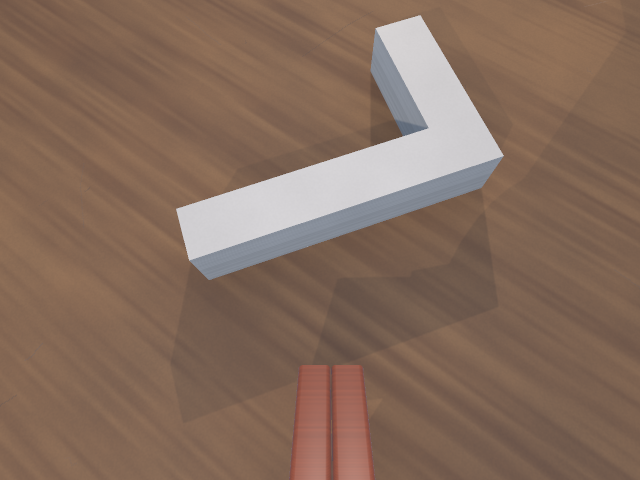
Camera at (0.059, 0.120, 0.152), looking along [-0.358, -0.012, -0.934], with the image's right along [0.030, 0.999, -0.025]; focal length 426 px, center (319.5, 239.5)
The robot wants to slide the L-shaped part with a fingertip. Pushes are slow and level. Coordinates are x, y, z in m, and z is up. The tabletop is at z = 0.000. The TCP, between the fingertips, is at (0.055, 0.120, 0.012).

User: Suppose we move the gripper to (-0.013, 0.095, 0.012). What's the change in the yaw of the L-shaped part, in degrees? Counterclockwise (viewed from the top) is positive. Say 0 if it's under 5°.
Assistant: -22

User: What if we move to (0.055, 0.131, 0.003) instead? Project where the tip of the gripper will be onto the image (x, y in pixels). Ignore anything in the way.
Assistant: (364, 390)

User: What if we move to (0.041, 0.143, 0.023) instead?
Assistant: (407, 334)
